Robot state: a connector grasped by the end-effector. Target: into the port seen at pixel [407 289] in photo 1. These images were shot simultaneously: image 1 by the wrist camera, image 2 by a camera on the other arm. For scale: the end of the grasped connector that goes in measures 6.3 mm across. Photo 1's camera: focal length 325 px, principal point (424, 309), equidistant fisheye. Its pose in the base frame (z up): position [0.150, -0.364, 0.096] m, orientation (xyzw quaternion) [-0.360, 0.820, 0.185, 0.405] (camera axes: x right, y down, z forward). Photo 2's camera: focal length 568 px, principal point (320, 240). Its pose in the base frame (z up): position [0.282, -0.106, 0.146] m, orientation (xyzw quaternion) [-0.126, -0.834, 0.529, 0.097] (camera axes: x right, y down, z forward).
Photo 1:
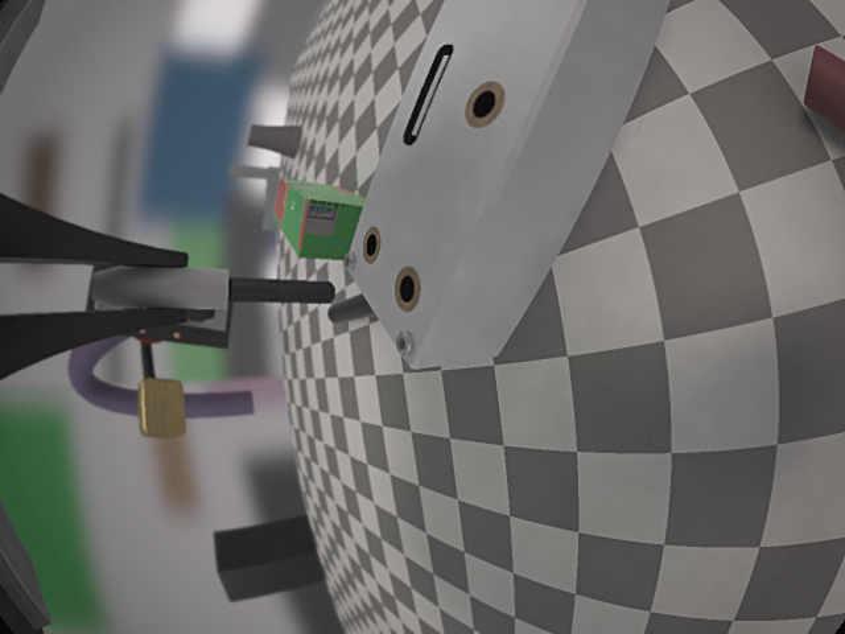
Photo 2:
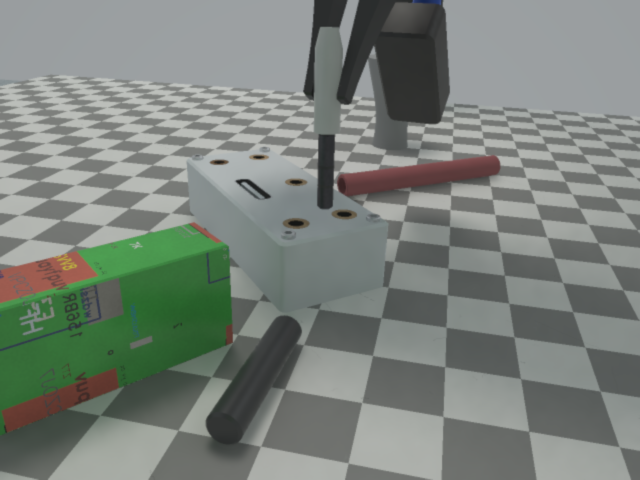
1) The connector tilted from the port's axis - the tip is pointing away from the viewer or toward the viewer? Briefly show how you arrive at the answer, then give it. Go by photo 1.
If it were straight, the connector would be seen about 69° from end-on
It's seen about 67° from end-on
Its tail end leans 69 - 67 = 2° toward the viewer, so its tip points away from the viewer
Answer: Away
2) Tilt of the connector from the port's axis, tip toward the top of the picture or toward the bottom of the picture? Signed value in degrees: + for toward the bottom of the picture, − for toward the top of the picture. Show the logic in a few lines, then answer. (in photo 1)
Tip at (332, 292)
50 mm back along its center line: (152, 287)
If it were straight, that would be at (153, 292)
The difference has a component of 5.1 px toward the top of the picture
At about 4.14 px/mm, that's 5.1 / 4.14 = 1.2 mm
Its tail end leans asin(1.2 / 50) = 1° that way, so its tip points toward the bottom of the picture
Answer: 1
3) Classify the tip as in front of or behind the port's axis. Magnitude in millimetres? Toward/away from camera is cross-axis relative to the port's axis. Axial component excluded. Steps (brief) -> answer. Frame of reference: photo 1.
Photo 1: tip at (332, 292), port at (407, 289)
Photo 2: tip at (324, 207), port at (344, 214)
Let g be the gap along the axis, d the offset away from photo 1's camera, and s the offset downward in photo 1
s ≈ 1.4 mm
In photo 1 it looks 21.3 mm out along the axis: 0.83 g + 0.56 d - 0.01 s = 21.3
In photo 2 it looks 2.2 mm out along the axis: 0.93 g - 0.35 d - 0.15 s = 2.2
Solving: g = 10.9 mm, d = 22.0 mm
Answer: 22.0 mm behind
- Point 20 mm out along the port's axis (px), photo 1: (329, 287)
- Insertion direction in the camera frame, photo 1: [0.80, -0.01, 0.60]
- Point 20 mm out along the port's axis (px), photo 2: (346, 170)
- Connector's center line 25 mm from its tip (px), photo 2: (326, 145)
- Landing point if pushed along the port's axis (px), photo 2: (324, 232)
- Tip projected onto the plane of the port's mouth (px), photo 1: (366, 293)
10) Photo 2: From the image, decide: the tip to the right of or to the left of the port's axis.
Left
